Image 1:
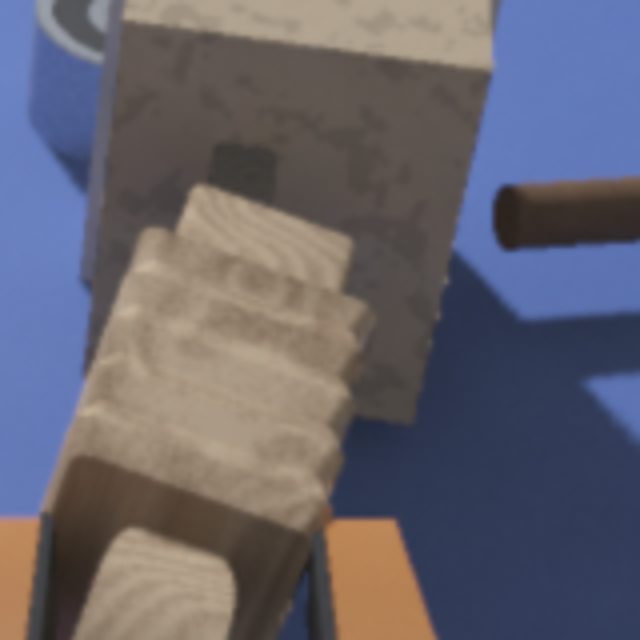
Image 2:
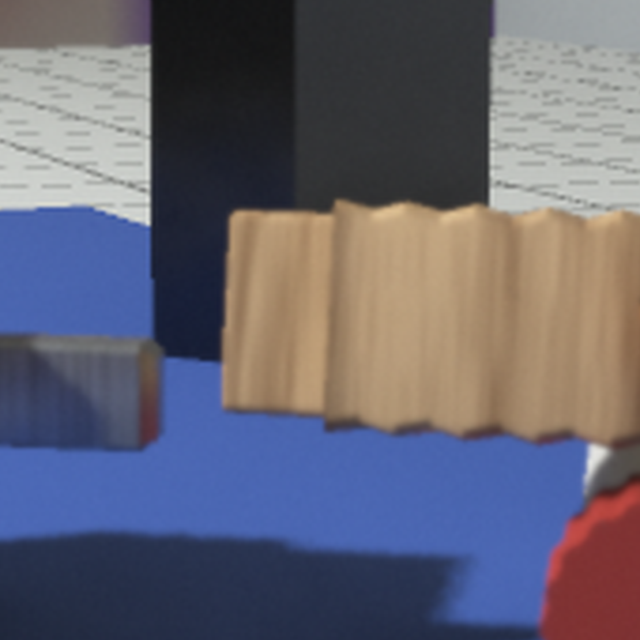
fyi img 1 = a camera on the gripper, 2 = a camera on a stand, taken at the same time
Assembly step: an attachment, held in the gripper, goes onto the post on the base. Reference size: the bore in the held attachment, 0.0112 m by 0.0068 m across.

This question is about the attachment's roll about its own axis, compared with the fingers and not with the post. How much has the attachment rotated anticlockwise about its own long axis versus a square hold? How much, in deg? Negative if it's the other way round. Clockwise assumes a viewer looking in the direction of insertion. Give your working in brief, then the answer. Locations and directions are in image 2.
Across its leading end, its midline runs from (241, 411) to (251, 214)
Square in the fingers, that would run from (249, 406) to (243, 217)
So it's rolled about 17° clockwise
Answer: -17

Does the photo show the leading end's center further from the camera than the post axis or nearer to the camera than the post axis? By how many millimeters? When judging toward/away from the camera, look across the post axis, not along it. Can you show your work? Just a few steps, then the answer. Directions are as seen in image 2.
Image 2: leading end at (246, 312), post at (160, 395)
Image 1: leading end at (242, 299), post at (225, 323)
Let g be the gap along the axis, d the offset away from image 2's camera, and s the offset downward in image 2
s ≈ -8.1 mm
In image 2 it looks 7.8 mm out along the axis: 0.98 g + 0.2 d = 7.8
In image 1 it looks 1.2 mm across the axis (right is positive): 0.97 d - 0.24 s = 1.2
Solving: g = 8.1 mm, d = -0.8 mm
Answer: 0.8 mm nearer

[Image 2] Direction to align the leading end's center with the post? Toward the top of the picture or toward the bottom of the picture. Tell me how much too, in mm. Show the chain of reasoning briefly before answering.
Leading end at (246, 312), post at (160, 395)
Gap along the axis ≈ 8.2 mm
Pushed straight on, it lands at (161, 310)
Its miss has a component of 84.5 px toward the top of the picture
Scale that way ≈ 10.49 px/mm
Offset = 84.5 / 10.49 = 8.1 mm
Answer: 8.1 mm down

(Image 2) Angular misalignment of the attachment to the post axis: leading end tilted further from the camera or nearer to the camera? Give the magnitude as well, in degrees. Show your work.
If it were straight, the attachment would be seen about 80° from end-on
It's seen about 74° from end-on
Its back end leans 80 - 74 = 6° nearer to the camera, so its leading end points further from the camera
Answer: 6 degrees further

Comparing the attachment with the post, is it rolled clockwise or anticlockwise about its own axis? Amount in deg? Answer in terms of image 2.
10 degrees clockwise

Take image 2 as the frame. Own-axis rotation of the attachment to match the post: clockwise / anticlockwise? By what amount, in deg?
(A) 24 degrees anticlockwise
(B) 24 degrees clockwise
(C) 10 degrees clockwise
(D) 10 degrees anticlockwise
D

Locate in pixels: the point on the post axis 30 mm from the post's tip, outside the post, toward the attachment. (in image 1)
(205, 535)

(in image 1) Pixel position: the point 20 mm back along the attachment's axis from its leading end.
(201, 437)

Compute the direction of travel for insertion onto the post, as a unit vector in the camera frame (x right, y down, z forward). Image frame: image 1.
[0.08, -0.65, 0.76]

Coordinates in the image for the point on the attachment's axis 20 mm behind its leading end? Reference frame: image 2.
(454, 322)

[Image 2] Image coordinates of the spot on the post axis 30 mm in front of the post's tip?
(475, 406)

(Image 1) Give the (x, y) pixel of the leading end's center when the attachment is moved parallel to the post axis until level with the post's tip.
(247, 247)
